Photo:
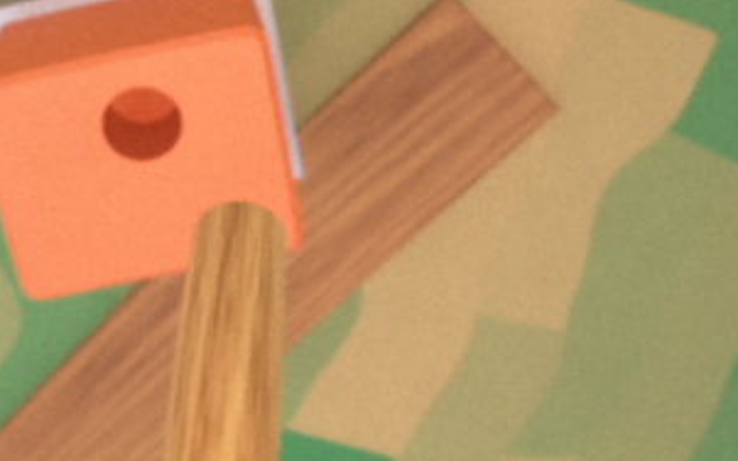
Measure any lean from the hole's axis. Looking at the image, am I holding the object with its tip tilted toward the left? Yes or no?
No
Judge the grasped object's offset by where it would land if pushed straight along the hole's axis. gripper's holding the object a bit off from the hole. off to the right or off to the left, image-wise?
to the right
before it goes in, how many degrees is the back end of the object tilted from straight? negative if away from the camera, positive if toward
-8°
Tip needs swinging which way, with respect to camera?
Away from the camera.
